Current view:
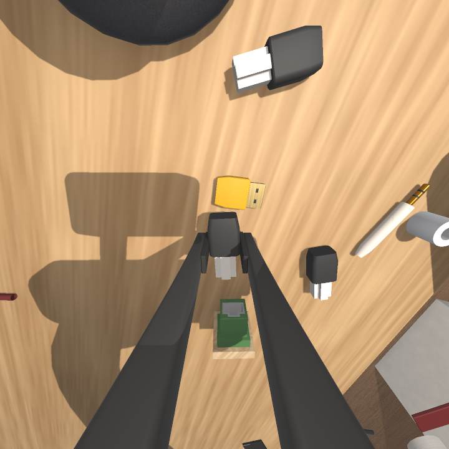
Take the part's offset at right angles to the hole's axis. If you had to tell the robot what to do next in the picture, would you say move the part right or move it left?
I'd say move it right.
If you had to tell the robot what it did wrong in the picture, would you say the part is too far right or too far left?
I'd say it's too far left.
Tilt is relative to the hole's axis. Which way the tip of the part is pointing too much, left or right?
It points too much to the right.
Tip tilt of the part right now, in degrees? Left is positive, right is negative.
-3°
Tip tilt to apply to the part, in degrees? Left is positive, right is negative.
+3°
